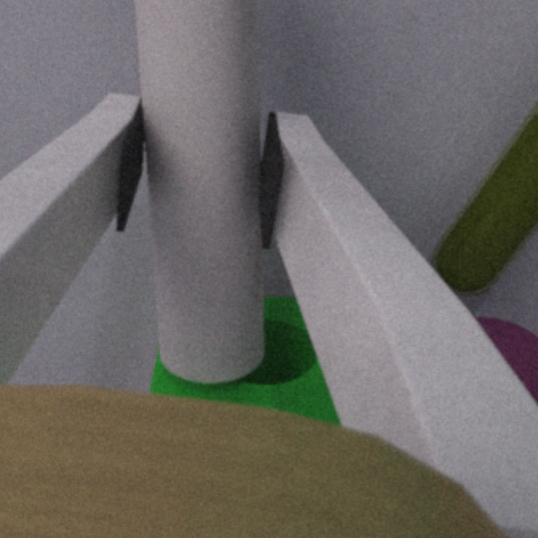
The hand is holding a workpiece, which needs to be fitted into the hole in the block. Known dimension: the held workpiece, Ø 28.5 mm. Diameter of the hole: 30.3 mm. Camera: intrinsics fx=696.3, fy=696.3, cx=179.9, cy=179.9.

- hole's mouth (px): (264, 349)
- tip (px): (212, 356)
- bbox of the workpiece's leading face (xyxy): [166, 332, 257, 383]
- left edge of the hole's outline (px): (211, 350)
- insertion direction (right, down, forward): [0.07, 0.92, 0.40]
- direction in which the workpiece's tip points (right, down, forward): [0.05, 0.95, 0.31]
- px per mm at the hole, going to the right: 3.5
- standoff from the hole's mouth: 4 mm
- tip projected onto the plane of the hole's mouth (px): (212, 368)
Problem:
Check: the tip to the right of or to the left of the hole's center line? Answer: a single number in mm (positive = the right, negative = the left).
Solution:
-15
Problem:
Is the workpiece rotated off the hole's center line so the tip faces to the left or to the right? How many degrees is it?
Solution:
left, 1°
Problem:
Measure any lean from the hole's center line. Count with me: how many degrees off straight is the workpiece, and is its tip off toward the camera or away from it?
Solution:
5 degrees, toward the camera.
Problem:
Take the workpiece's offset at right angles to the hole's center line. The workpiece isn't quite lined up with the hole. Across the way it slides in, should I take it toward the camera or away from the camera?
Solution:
away
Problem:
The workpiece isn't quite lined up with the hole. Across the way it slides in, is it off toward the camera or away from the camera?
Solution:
toward
